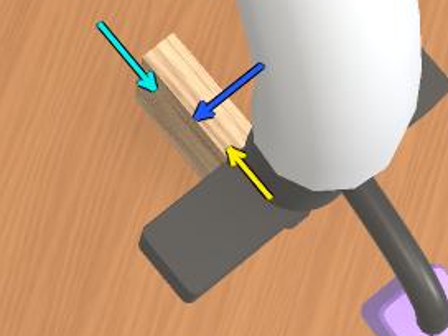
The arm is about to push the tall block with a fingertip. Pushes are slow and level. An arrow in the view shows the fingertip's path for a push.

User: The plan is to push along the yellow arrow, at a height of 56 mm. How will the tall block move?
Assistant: It slides along with almost no turn.
